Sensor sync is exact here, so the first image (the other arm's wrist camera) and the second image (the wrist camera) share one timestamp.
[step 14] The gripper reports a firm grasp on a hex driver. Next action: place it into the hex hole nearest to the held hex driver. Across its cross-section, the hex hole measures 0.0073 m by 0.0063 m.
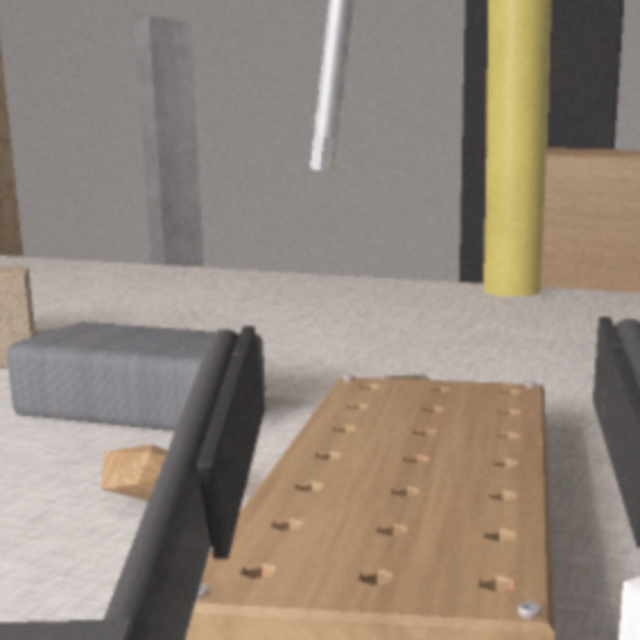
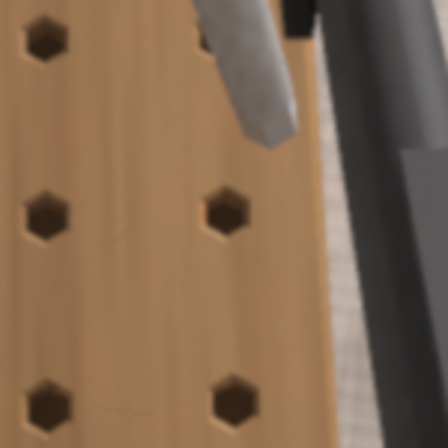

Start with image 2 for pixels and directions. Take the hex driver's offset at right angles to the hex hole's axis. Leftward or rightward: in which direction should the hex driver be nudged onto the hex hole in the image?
Leftward
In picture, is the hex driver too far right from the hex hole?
Yes
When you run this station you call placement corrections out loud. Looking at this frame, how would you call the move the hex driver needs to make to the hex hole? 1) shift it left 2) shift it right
1
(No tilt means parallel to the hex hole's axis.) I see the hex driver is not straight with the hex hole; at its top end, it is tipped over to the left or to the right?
It is tipped to the left.
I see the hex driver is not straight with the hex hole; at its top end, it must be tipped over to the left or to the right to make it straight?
It must be tipped to the right.
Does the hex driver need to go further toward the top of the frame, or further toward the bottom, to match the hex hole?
Further toward the top
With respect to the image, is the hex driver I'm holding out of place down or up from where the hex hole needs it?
down
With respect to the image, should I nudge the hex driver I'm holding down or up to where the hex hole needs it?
up
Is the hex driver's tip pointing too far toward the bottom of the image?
Yes
